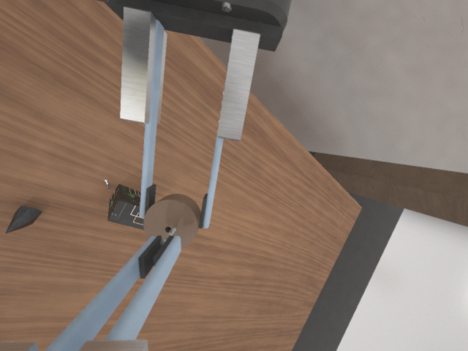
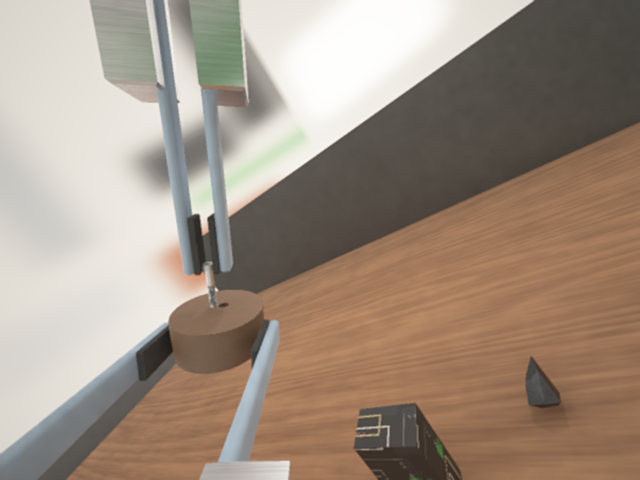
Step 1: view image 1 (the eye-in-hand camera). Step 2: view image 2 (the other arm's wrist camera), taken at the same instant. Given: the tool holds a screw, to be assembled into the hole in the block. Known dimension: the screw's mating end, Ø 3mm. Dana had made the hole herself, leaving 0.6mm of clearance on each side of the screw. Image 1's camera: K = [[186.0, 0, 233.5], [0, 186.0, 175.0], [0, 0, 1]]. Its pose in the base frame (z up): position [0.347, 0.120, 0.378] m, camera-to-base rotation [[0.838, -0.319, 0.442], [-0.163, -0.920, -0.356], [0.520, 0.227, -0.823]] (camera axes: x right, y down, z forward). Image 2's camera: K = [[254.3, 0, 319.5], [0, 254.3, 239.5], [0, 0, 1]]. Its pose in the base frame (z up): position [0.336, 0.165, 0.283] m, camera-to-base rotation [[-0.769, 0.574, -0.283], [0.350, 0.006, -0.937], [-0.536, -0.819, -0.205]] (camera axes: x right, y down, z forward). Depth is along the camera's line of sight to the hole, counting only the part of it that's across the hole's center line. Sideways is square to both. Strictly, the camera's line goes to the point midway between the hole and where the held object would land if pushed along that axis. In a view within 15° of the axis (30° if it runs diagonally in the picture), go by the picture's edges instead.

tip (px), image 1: [173, 229]
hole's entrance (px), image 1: [168, 229]
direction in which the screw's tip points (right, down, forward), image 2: [0.03, 0.97, 0.25]
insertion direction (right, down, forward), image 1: [0.00, -0.14, 0.99]
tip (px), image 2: [214, 305]
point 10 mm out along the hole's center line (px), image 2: [221, 283]
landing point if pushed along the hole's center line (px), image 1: [173, 229]
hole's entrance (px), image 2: [223, 305]
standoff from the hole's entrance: 0.2 mm
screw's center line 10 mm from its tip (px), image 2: [210, 284]

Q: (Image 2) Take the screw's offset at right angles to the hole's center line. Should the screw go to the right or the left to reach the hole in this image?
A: The right

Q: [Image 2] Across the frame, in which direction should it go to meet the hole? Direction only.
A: right
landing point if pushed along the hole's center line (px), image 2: [214, 306]
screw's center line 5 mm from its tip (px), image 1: [171, 232]
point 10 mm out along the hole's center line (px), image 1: [162, 236]

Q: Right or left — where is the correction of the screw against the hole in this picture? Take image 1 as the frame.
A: Left

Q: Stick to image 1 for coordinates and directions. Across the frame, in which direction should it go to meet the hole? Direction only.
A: left

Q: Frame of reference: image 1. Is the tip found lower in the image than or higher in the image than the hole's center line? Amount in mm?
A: 0.3 mm higher
